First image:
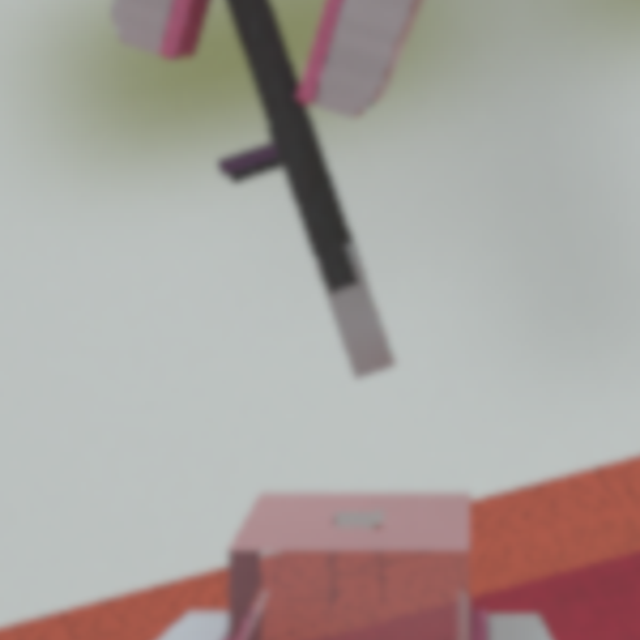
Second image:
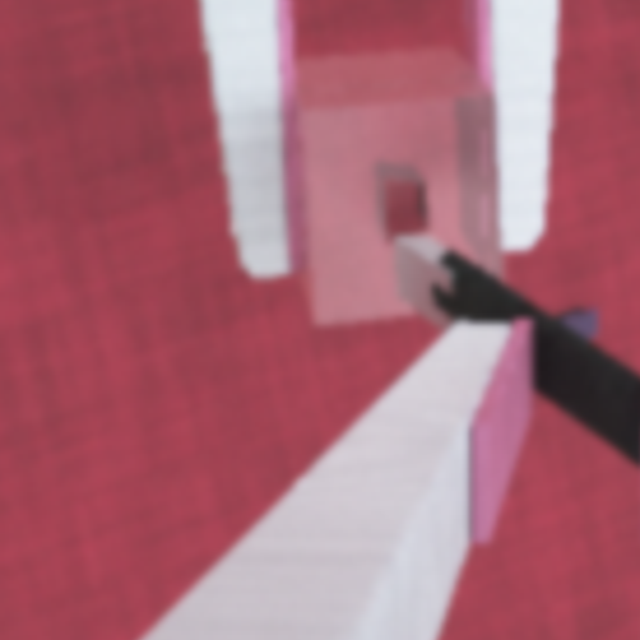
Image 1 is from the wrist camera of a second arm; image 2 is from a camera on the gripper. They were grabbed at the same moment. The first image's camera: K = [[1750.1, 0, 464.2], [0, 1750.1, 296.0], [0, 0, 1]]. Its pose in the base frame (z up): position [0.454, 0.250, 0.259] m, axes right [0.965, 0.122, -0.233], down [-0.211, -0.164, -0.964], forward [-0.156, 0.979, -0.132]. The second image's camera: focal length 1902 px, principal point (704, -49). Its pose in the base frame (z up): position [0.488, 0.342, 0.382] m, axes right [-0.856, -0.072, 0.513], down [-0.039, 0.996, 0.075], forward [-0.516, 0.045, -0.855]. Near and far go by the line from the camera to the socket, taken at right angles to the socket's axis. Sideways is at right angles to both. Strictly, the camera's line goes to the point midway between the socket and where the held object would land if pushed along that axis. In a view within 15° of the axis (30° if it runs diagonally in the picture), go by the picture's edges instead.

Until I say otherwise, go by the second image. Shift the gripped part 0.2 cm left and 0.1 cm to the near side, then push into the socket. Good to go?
Not yet. That move goes the wrong way. Tilt the gripped part's back end 15.0 deg left and 13.9 deg to the near side, pivoting on its tip. Turn it 2.2 deg clockwise, as seen from its back end. Move the gripped part 0.2 cm right and 0.1 cm to the near side. Then slide it straight in.
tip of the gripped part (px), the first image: (376, 372)
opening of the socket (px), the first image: (357, 519)
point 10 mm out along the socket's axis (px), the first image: (357, 386)
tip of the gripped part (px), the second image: (411, 260)
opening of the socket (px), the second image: (406, 209)
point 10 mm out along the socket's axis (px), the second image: (424, 241)
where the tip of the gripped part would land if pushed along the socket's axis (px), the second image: (392, 224)
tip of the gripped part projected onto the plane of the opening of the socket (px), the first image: (375, 515)

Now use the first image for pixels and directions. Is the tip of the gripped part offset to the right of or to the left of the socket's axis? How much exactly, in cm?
0.1 cm right

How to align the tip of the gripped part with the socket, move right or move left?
left

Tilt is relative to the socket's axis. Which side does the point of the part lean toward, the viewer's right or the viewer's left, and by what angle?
The viewer's right, 19.0°

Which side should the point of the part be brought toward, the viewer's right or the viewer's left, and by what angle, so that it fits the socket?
The viewer's left, 19.0°
